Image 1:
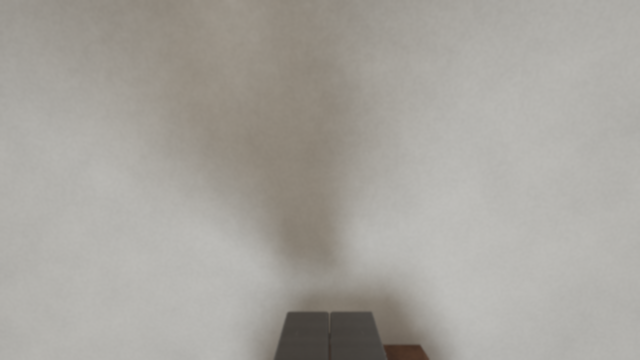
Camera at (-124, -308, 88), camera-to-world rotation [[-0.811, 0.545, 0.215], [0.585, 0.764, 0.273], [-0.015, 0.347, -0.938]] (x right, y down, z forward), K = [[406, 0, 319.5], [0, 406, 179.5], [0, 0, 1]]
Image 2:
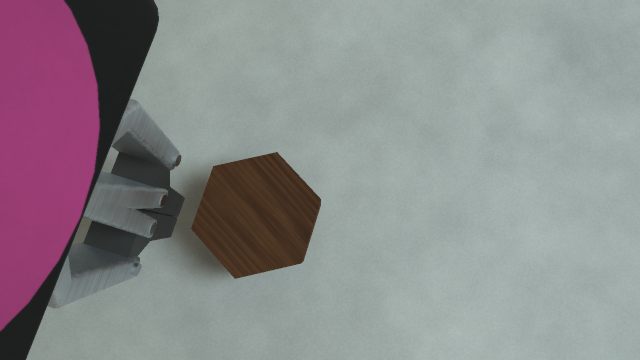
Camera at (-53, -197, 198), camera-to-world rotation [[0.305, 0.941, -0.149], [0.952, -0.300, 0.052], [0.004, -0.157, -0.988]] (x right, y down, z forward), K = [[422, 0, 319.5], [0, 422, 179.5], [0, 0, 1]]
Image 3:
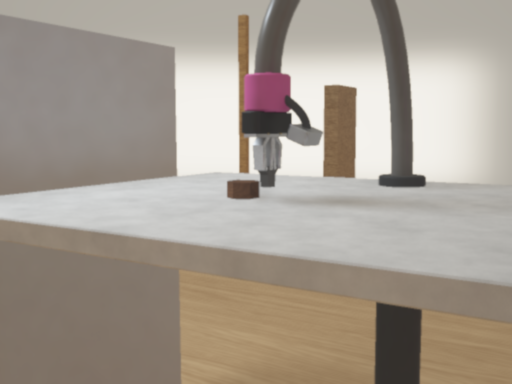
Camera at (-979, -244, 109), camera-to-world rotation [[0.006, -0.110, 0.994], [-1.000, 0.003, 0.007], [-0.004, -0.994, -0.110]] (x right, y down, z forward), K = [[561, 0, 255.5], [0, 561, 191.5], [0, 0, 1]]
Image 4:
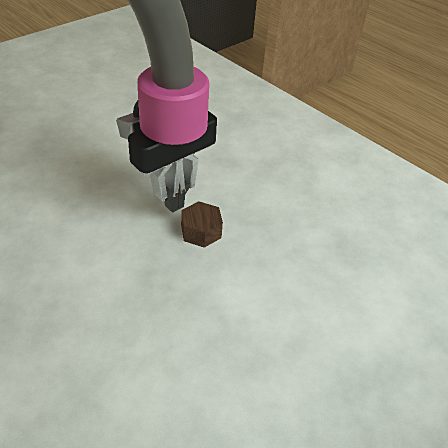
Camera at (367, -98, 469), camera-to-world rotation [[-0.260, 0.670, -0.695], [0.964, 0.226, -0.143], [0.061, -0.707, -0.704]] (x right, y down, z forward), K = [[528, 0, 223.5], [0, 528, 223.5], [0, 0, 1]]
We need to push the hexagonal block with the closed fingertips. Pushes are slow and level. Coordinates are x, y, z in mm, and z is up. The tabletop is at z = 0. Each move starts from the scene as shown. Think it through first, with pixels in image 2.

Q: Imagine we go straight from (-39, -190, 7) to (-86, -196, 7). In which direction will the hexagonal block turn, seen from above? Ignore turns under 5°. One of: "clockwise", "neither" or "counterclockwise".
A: Center of mass: (260, 216)
Path: (341, 272) to (299, 178)
Looking along the push, its line passes 22 mm right of the center of mass.
Pushing on the right turns it counterclockwise.
Answer: counterclockwise

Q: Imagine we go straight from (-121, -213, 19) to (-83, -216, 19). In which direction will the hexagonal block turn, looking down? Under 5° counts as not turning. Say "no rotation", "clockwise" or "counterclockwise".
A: Center of mass: (260, 216)
Path: (237, 110) to (254, 194)
The line of the push goes through the center of mass.
That leaves almost no lever to turn it.
Answer: no rotation
